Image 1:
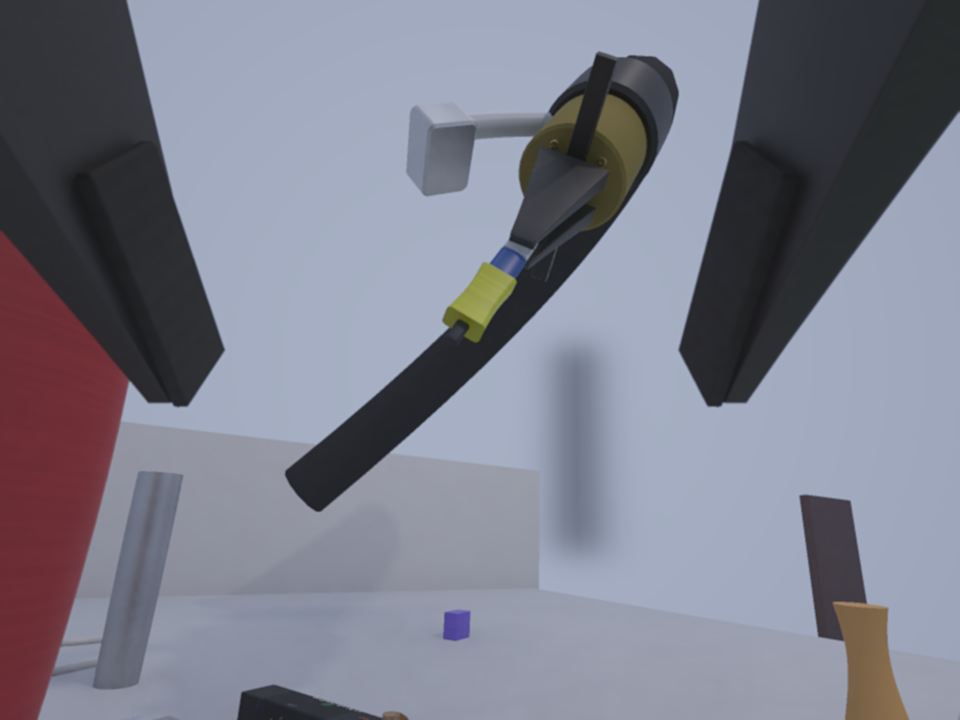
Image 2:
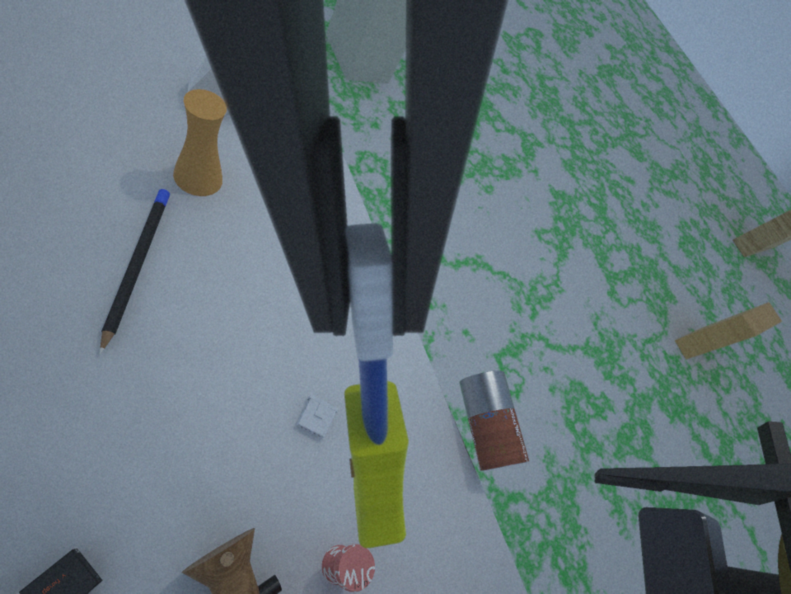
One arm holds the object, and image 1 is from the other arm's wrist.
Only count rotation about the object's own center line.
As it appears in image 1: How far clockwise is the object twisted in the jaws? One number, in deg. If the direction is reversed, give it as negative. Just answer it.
+10

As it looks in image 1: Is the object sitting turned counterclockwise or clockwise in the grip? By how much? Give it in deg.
10° clockwise
